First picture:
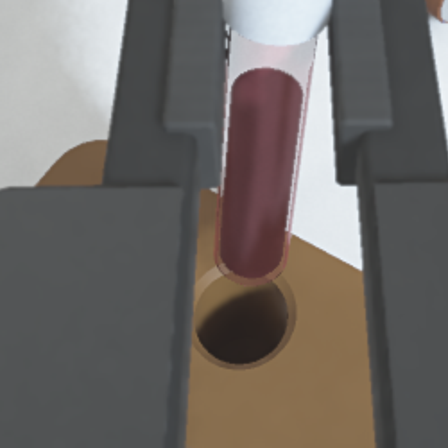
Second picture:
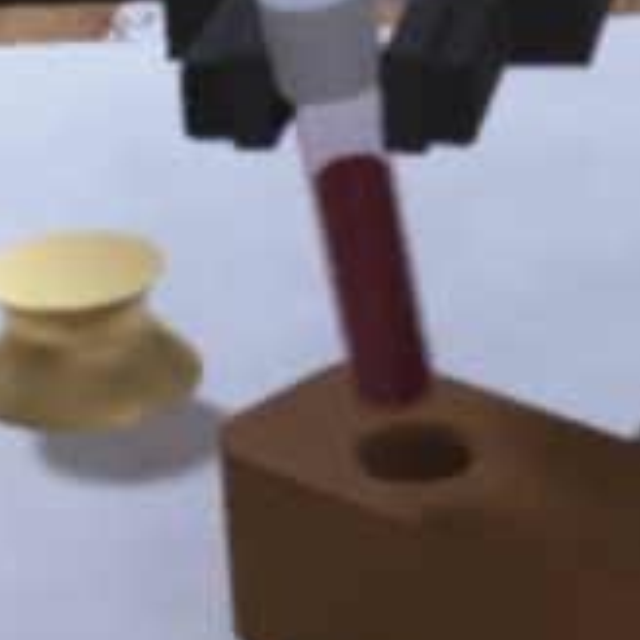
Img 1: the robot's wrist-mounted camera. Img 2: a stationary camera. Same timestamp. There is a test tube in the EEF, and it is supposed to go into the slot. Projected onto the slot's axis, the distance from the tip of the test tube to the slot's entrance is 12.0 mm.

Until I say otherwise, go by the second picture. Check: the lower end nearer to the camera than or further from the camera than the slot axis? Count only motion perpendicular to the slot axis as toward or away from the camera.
Nearer
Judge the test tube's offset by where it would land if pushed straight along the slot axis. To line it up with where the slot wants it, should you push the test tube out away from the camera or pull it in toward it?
Push out
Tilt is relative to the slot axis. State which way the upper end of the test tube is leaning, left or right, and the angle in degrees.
Left, 7 degrees
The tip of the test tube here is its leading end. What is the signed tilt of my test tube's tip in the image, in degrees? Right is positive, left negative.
7°
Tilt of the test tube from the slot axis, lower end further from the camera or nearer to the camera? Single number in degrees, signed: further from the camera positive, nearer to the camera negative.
+9
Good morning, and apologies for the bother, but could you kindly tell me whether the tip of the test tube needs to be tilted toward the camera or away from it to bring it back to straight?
Toward
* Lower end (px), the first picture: [250, 256]
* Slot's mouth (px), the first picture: [241, 312]
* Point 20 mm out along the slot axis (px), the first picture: [237, 258]
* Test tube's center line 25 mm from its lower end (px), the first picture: [260, 155]
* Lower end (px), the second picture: [395, 392]
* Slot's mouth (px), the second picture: [417, 452]
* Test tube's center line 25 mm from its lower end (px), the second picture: [367, 252]
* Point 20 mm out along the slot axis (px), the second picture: [411, 331]
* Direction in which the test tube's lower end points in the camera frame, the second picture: [0.22, 0.84, 0.50]
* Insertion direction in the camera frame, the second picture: [0.09, 0.92, 0.38]
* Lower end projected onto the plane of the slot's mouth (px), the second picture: [399, 464]
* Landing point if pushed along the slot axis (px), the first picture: [252, 288]
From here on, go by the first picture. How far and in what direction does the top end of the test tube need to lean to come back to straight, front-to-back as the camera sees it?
9° toward the camera
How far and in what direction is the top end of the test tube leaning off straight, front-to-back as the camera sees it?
9° away from the camera
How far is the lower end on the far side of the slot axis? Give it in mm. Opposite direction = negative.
+4.1
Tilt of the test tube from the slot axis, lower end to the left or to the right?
Left
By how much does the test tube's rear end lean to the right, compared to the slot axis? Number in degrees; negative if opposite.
+6
